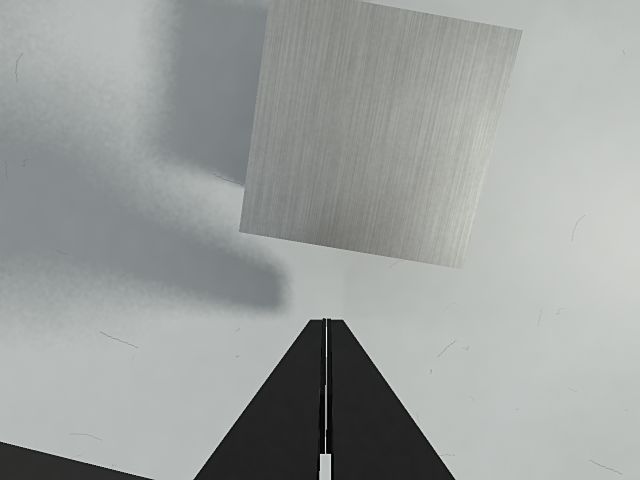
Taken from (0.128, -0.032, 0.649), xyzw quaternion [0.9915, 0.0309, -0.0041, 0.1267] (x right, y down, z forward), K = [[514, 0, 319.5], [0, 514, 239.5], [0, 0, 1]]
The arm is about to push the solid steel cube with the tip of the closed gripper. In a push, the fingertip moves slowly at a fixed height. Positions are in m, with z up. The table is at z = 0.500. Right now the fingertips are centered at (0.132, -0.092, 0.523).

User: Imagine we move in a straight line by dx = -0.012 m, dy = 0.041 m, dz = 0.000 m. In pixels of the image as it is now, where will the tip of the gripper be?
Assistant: (288, 187)

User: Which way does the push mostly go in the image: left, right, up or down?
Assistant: up

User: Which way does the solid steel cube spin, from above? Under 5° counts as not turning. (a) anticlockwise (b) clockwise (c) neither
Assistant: b
